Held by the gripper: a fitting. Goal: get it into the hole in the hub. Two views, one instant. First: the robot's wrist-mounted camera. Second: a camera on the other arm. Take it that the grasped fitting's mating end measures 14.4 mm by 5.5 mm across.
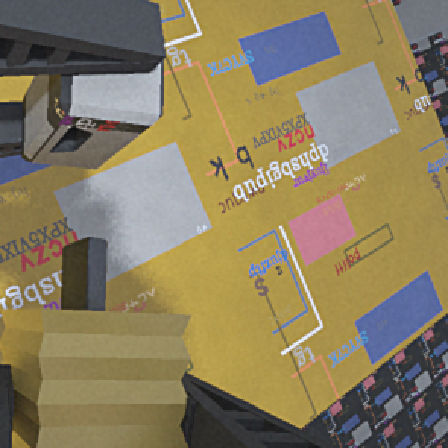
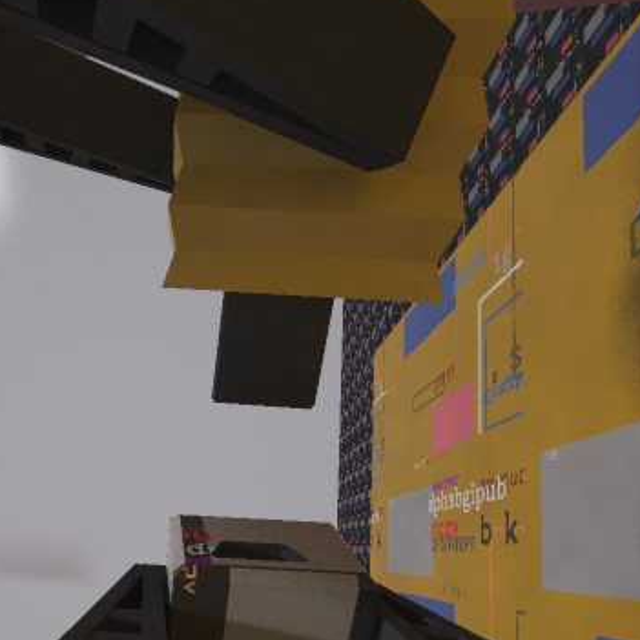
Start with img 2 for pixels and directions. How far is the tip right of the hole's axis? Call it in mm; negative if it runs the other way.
-2.4
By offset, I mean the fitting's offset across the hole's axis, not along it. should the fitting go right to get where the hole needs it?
yes
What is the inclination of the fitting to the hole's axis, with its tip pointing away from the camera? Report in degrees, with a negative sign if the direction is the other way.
0
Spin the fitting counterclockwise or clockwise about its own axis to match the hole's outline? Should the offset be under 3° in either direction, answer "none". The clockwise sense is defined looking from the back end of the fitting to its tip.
none
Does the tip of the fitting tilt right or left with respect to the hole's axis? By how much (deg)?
left, 1°
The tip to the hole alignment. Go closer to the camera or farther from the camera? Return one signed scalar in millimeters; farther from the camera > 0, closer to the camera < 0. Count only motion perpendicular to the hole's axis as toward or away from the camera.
-2.7
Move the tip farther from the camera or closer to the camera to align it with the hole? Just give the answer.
closer
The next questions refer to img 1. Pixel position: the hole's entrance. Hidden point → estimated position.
(71, 141)
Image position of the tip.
(86, 242)
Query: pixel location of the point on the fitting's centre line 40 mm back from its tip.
(80, 430)
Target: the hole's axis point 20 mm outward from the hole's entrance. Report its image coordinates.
(69, 231)
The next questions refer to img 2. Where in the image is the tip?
(259, 402)
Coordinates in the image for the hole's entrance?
(257, 550)
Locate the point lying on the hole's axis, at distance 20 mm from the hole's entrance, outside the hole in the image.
(274, 424)
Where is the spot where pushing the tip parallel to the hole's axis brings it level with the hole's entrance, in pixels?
(242, 541)
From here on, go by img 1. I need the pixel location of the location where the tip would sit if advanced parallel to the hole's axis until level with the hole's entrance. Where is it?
(88, 139)
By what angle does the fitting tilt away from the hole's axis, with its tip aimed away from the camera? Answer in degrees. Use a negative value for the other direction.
-1
